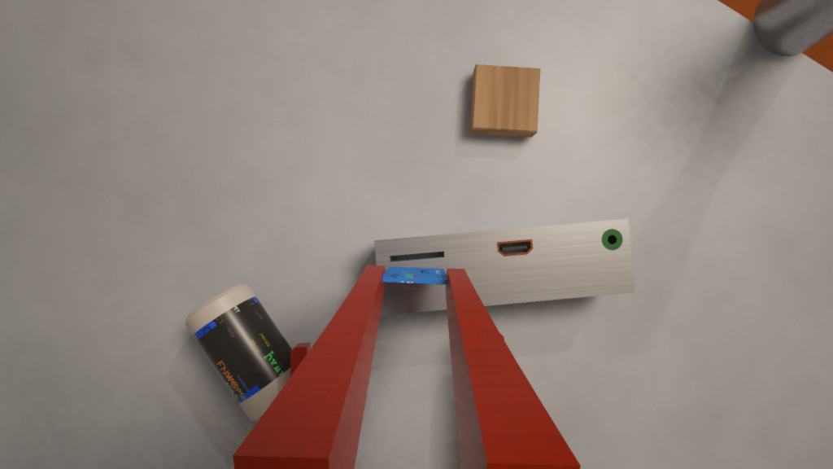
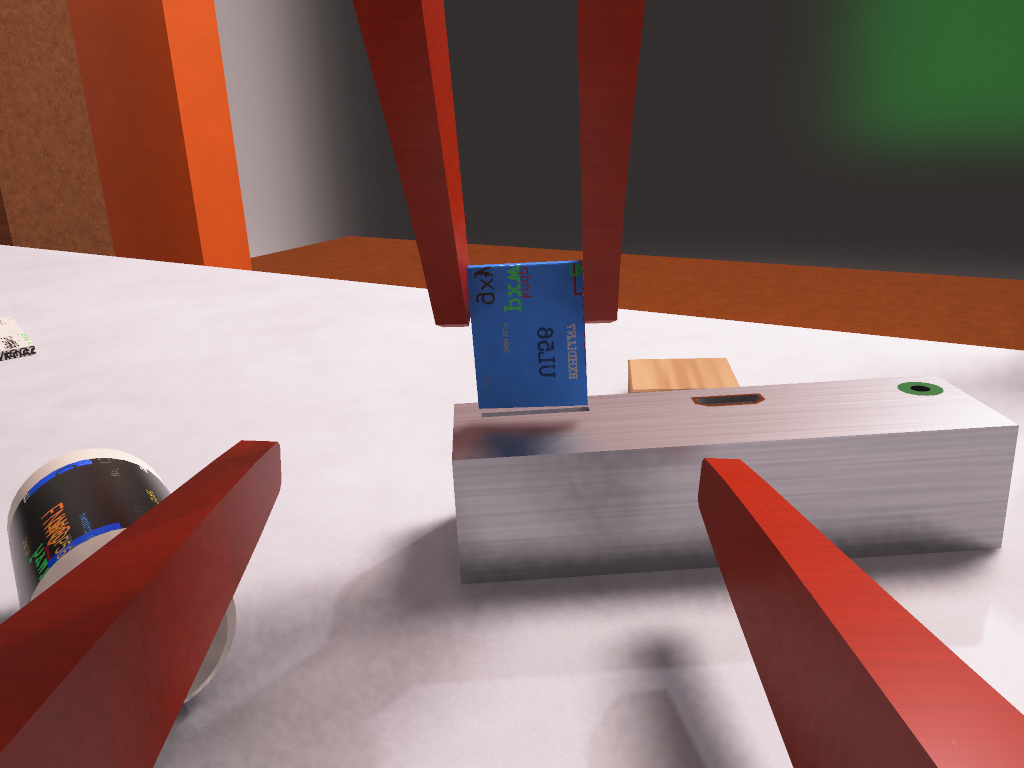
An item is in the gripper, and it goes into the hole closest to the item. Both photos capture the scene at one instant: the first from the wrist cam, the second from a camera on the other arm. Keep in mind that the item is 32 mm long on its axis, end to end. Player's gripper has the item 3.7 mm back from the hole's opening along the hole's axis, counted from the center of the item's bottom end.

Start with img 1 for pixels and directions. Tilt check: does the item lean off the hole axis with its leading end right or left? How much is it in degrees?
1.0° right
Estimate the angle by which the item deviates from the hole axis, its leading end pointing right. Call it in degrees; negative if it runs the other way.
1.0
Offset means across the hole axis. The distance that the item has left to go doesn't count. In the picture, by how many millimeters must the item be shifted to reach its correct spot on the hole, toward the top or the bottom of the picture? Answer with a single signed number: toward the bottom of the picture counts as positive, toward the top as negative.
-6 mm
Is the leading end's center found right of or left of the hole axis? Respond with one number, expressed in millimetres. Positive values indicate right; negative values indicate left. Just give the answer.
0
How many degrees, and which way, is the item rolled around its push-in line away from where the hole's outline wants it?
7.2° clockwise.
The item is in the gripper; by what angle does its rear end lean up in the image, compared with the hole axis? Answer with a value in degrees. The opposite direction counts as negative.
-3.3
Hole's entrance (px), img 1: (417, 256)
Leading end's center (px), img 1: (416, 269)
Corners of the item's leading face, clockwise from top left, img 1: (389, 266), (443, 268), (443, 273), (389, 271)
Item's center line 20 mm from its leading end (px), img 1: (415, 276)
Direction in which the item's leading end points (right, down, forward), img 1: [0.00, -0.04, 1.00]
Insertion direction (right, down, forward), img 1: [-0.02, 0.02, 1.00]
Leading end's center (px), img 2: (533, 405)
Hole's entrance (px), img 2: (535, 412)
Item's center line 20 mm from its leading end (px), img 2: (527, 319)
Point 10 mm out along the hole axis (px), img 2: (533, 370)
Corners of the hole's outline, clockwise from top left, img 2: (481, 413), (588, 406), (589, 410), (481, 417)
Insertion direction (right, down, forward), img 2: [0.05, 0.95, 0.32]
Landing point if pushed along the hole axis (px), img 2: (533, 421)
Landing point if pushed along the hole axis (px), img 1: (416, 269)
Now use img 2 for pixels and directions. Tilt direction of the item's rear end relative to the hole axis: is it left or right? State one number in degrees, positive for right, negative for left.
-1.1
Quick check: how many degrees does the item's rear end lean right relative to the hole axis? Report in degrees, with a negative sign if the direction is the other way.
-1.1
